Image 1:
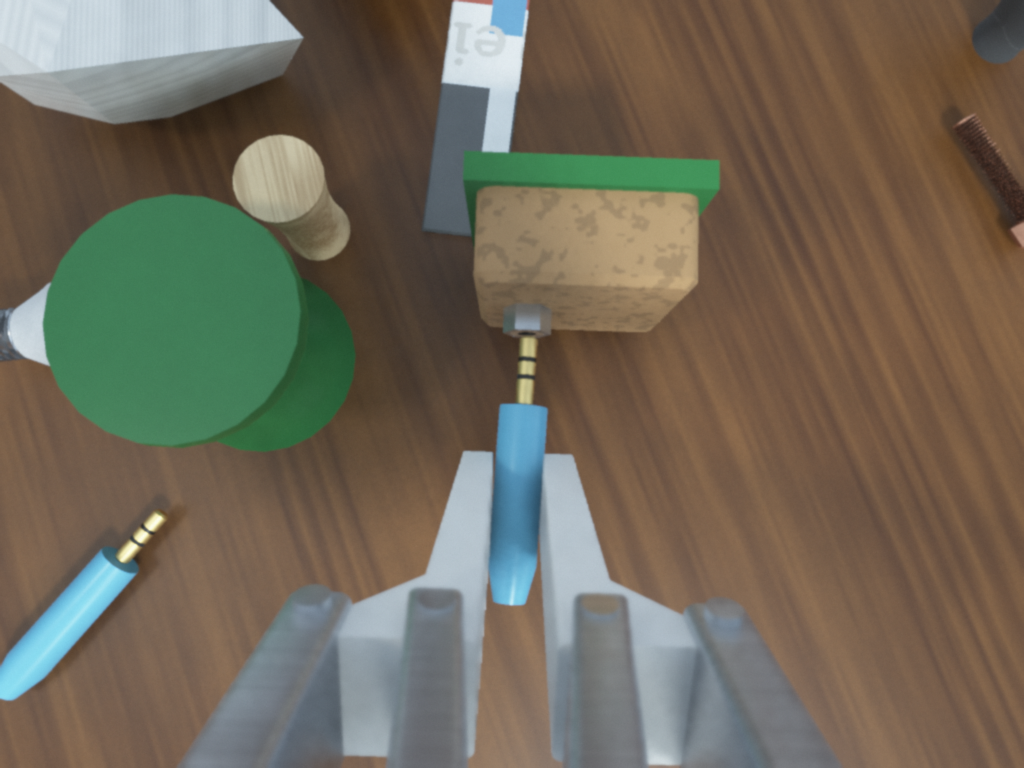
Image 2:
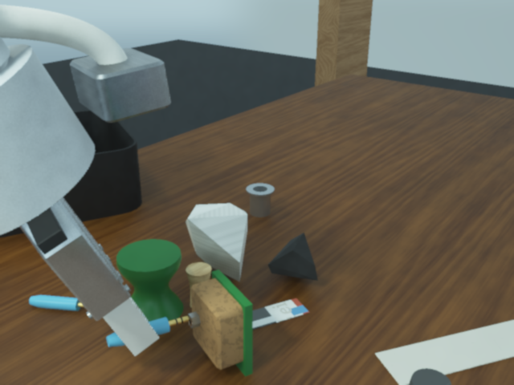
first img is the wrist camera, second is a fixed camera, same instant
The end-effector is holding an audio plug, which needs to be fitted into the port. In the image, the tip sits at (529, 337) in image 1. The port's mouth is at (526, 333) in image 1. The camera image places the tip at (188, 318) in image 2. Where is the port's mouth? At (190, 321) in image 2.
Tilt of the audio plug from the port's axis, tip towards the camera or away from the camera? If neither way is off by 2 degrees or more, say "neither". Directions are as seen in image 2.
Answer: neither
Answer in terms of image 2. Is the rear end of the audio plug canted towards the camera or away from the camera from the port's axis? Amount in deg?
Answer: 1 degree away
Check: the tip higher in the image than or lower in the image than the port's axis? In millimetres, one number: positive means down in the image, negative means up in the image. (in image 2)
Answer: -2.1
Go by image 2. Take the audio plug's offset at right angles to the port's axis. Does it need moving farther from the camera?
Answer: Yes.
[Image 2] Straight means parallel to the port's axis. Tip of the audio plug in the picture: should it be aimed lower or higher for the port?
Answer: higher
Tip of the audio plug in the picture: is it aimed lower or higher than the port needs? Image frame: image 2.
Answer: lower
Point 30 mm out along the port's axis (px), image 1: (522, 482)
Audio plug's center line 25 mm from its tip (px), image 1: (519, 463)
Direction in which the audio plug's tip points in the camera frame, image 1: [0.08, -0.99, 0.13]
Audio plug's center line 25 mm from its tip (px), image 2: (150, 329)
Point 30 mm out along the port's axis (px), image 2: (145, 336)
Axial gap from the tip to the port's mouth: 1.3 mm
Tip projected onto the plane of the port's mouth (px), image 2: (190, 317)
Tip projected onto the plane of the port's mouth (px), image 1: (529, 330)
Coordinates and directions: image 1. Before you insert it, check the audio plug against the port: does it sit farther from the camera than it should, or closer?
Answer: Closer
